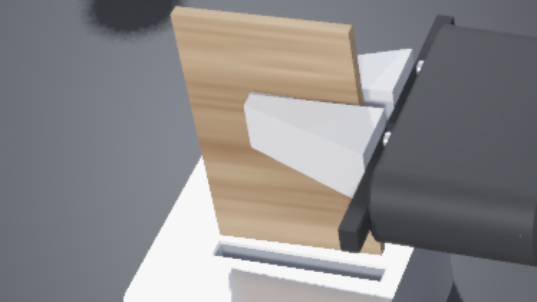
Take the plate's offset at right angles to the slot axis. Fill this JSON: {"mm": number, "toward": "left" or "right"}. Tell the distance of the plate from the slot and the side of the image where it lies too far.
{"mm": 2.0, "toward": "right"}

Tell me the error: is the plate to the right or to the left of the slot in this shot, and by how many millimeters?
To the right, 2.0 millimeters

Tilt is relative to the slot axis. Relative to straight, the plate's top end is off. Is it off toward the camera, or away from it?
away
